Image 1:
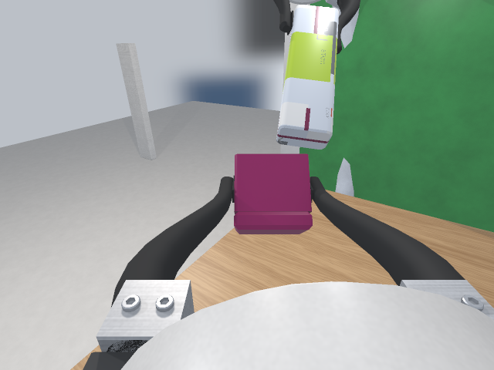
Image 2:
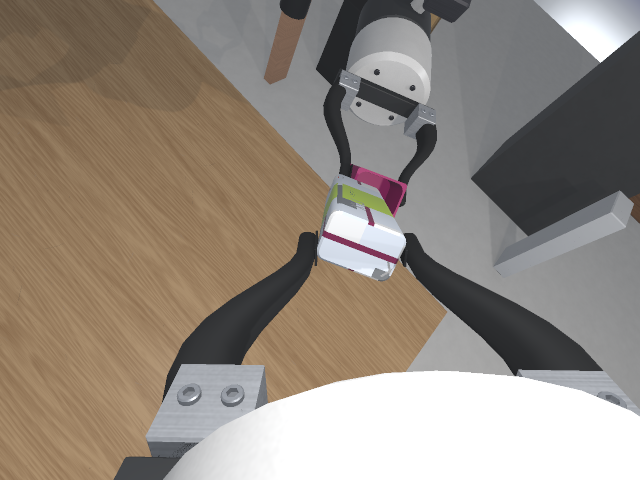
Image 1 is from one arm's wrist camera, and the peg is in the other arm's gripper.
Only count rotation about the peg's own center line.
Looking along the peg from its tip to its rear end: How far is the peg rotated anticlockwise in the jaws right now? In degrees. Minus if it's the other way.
+21
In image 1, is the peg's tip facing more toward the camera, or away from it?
toward
